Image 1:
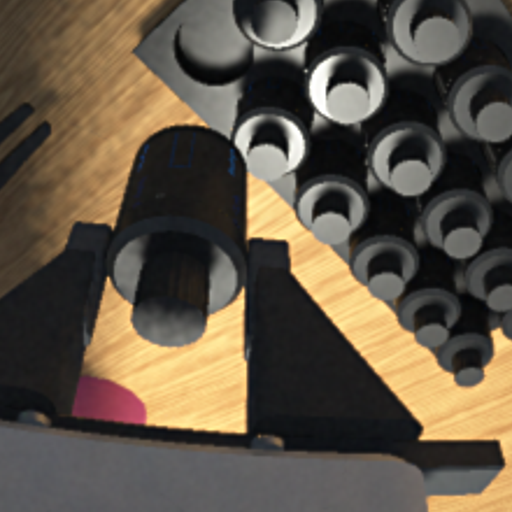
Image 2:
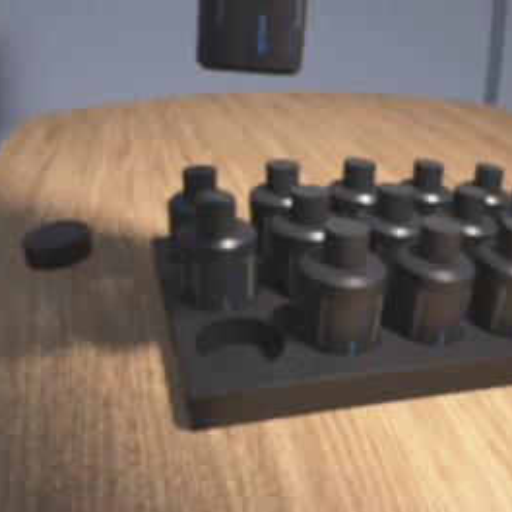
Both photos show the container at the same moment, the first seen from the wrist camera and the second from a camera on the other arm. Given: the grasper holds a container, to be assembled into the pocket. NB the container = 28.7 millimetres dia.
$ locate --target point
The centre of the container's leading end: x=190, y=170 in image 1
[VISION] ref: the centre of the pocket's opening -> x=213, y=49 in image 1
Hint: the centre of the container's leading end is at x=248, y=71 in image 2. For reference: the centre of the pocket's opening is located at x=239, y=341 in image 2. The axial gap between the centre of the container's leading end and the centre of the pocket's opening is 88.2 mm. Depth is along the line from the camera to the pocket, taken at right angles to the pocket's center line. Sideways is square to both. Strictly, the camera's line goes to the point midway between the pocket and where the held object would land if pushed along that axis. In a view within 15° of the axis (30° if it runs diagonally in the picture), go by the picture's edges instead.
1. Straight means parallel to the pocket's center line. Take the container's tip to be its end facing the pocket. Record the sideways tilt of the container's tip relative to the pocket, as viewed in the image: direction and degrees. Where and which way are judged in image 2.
Left, 5°
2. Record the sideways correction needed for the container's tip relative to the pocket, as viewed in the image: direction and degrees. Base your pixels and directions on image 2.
Right, 5°
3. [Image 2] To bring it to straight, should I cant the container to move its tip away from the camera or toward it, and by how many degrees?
Tip away from the camera, 5°
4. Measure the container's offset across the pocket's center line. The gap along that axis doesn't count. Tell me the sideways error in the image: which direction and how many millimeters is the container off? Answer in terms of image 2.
Right, 4.4 mm
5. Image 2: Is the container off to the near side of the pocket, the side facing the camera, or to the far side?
far
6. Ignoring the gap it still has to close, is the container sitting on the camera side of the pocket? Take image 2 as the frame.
No
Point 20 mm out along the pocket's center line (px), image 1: x=203, y=68
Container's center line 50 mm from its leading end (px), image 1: x=169, y=317
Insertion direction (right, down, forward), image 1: [0.17, -0.60, 0.78]
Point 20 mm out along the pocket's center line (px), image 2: x=238, y=290
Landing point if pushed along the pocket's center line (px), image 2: x=252, y=329
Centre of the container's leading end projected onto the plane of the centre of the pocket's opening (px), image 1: x=236, y=50
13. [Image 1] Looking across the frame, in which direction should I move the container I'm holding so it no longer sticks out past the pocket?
To the left.
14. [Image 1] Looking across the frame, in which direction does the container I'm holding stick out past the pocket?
To the right.
